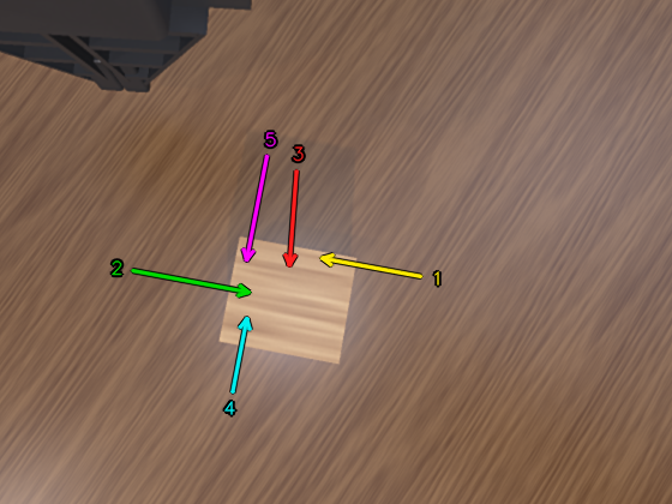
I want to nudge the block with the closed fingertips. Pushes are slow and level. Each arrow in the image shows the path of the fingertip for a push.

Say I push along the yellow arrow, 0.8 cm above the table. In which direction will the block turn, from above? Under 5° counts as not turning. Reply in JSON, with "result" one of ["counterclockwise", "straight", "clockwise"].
{"result": "counterclockwise"}

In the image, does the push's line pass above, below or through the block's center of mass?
Above it

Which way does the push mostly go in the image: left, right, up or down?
left
